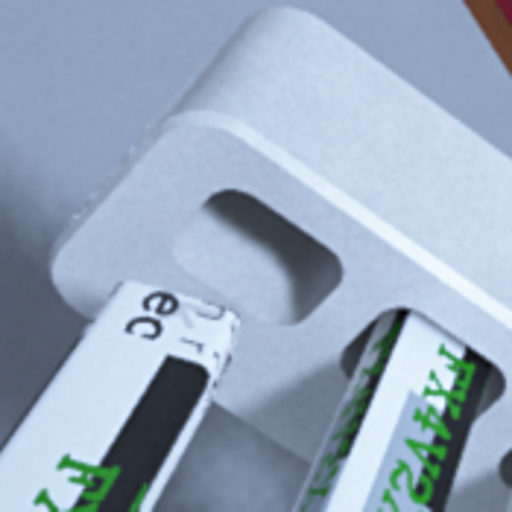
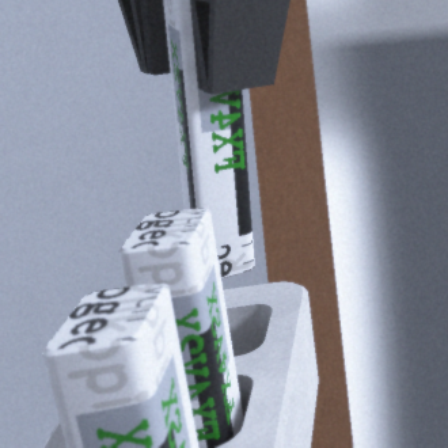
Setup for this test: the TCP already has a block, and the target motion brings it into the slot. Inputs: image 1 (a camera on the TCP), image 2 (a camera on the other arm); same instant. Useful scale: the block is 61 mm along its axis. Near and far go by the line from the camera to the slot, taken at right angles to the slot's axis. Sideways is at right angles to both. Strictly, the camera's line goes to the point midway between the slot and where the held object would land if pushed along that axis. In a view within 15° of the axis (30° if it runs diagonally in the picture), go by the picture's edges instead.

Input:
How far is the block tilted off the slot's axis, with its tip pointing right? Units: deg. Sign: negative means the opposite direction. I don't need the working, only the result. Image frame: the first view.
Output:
0
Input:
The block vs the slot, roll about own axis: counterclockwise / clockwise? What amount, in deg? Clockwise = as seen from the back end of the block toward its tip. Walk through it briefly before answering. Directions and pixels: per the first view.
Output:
Across its tip, its midline runs from (115,310) to (231,343)
Matched to the slot, that would run from (124,294) to (222,359)
So it's rolled about 23° counterclockwise
So: Counterclockwise, 23 deg
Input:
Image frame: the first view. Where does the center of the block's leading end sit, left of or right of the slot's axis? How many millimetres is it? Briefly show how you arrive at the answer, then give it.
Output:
Tip at (173,327), slot at (257,259)
Gap along the axis ≈ 14.3 mm
Pushed straight in, it lands at (227,242)
Its miss has a component of 34.4 px left
Scale that way ≈ 8.29 px/mm
Offset = 34.4 / 8.29 = 4.1 mm
So: Left, 4.1 mm
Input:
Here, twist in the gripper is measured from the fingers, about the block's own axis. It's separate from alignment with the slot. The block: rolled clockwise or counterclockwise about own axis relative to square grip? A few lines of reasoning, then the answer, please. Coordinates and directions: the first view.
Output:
Across its tip, its midline runs from (115,310) to (231,343)
Square in the fingers, that would run from (114,325) to (232,329)
So it's rolled about 18° clockwise
So: Clockwise
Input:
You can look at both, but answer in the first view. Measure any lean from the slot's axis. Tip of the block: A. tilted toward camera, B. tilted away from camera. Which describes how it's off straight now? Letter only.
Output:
B
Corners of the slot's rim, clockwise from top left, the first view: (227,177), (357,267), (286,337), (158,251)
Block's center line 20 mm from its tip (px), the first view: (85,466)
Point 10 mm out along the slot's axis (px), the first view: (222,317)
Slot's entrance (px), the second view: (229,331)
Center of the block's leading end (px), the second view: (221,263)
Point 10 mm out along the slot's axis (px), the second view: (223,291)
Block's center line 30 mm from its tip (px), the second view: (210,132)
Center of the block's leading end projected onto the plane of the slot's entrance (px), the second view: (230,320)
